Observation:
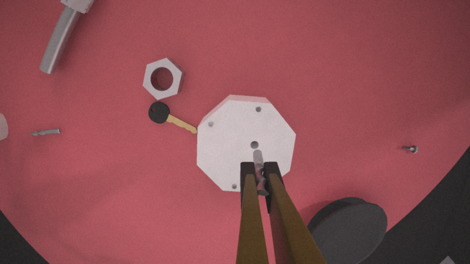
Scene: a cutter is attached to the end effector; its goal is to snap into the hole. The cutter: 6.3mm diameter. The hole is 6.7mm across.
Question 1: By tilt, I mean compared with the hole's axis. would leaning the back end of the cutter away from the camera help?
yes
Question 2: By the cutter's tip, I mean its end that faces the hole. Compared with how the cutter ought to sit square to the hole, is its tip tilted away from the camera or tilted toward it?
Away from the camera
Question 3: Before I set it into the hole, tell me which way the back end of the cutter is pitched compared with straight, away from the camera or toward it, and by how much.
Toward the camera by 5°
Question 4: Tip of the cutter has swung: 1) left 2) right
2
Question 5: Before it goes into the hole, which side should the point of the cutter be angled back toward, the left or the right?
It should be angled back toward the left.
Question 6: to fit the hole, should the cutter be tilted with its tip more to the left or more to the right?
left
